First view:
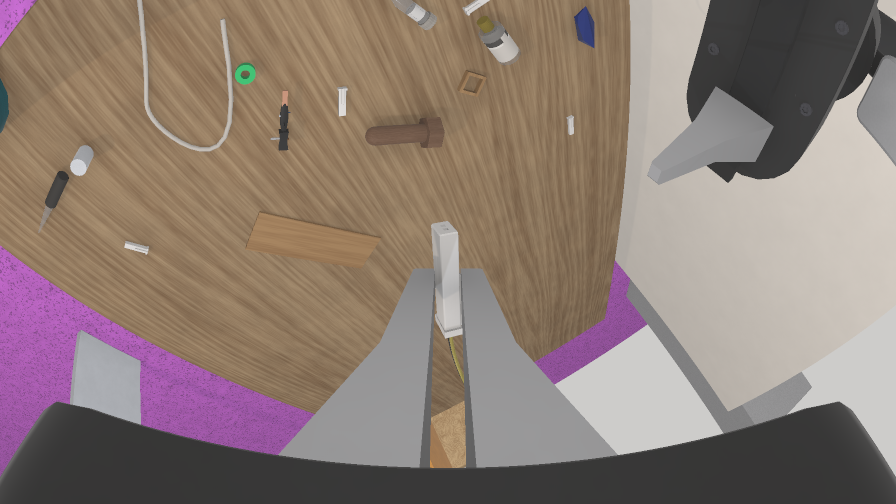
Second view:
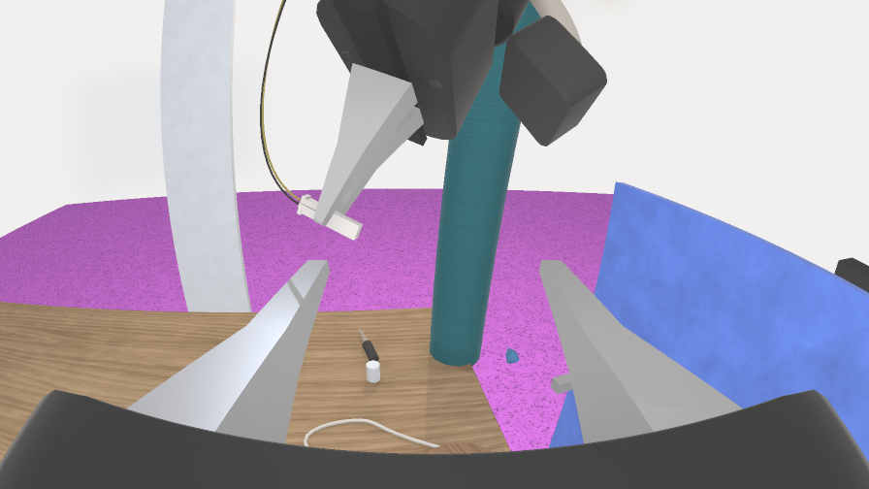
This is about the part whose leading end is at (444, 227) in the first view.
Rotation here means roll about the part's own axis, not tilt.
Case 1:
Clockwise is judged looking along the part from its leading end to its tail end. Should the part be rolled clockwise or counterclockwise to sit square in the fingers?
Clockwise
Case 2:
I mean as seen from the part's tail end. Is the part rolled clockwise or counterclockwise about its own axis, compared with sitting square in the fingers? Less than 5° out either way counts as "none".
Clockwise
